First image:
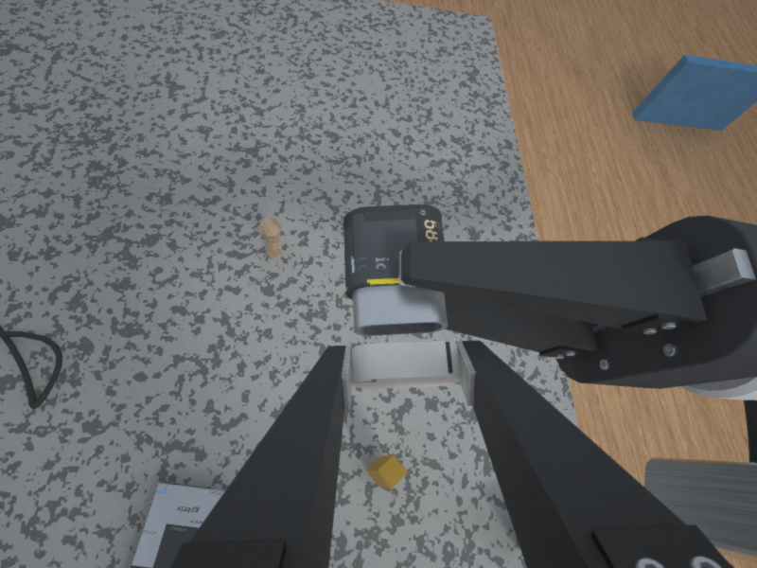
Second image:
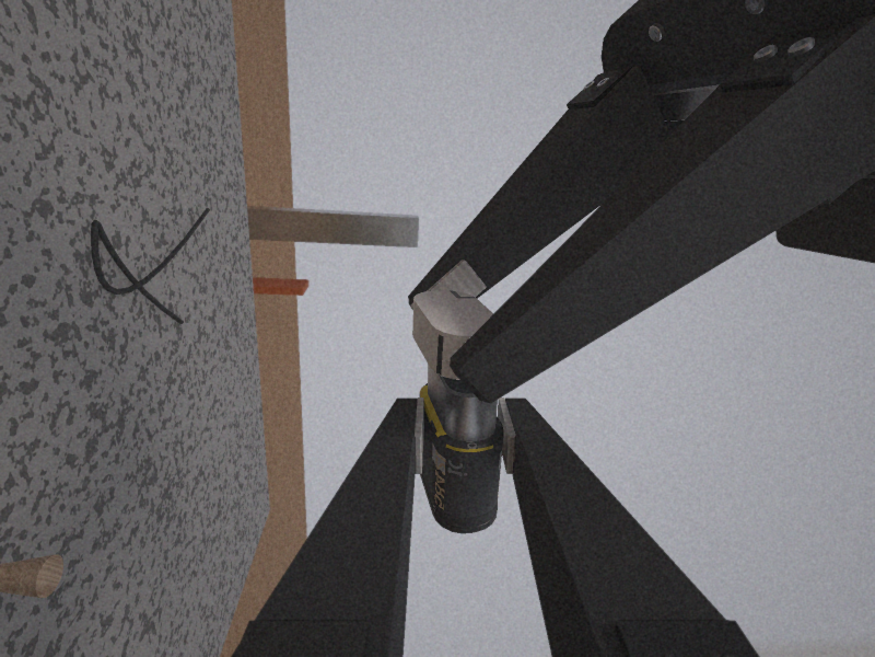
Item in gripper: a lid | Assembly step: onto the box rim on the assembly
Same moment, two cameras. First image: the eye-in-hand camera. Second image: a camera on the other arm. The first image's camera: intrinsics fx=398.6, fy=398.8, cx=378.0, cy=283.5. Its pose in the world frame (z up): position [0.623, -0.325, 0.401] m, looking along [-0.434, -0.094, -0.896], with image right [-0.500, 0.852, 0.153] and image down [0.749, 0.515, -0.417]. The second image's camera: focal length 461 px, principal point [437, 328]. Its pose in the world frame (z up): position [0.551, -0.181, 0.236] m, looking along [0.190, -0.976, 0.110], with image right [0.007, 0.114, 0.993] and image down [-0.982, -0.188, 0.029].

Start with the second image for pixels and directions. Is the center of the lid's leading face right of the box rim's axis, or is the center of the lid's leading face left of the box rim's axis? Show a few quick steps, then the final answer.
Leading end at [453, 349], box rim at [461, 367]
Gap along the axis ≈ 6.9 mm
Pushed straight on, it lands at [452, 370]
Its miss has a component of 8.4 px left
Scale that way ≈ 3.21 px/mm
Offset = 8.4 / 3.21 = 2.6 mm
=> left

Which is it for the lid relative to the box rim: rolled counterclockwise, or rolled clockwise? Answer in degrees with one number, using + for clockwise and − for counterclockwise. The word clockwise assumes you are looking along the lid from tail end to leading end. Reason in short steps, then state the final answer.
Across its leading end, its midline runs from [420, 352] to [484, 347]
Matched to the box rim, that would run from [420, 351] to [484, 348]
So it's rolled about 1° counterclockwise
=> -1

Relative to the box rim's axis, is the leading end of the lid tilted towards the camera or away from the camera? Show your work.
If it were straight, the lid would be seen about 64° from end-on
It's seen about 66° from end-on
Its tail end leans 66 - 64 = 2° away from the camera, so its leading end points towards the camera
=> towards

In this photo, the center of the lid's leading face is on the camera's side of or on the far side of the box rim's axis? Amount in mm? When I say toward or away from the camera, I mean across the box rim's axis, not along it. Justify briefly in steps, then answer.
The second image: leading end at [453, 349], box rim at [461, 367]
The first image: leading end at [404, 348], box rim at [400, 329]
Let g be the gap along the axis, d the offset away from the second image's camera, and s the offset to the right in the second image
s ≈ -2.6 mm
In the second image it looks 5.3 mm out along the axis: 0.88 g + 0.47 d = 5.3
In the first image it looks 0.7 mm across the axis (right is positive): -0.93 d + 0.37 s = 0.7
Solving: g = 7.0 mm, d = -1.8 mm
=> camera's side, 1.8 mm

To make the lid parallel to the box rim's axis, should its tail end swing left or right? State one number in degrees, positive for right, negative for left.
-2

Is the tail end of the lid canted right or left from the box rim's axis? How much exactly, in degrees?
right, 2°
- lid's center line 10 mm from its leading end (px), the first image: [405, 375]
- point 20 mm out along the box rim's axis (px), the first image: [404, 382]
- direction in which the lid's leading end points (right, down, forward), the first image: [-0.03, -0.91, 0.40]
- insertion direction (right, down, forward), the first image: [-0.05, -0.93, 0.37]
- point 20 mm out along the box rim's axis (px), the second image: [463, 307]
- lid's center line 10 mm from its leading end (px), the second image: [455, 319]
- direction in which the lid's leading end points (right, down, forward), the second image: [-0.05, 0.93, 0.37]
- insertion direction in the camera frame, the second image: [-0.02, 0.92, 0.39]
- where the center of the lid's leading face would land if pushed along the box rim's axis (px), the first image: [402, 331]
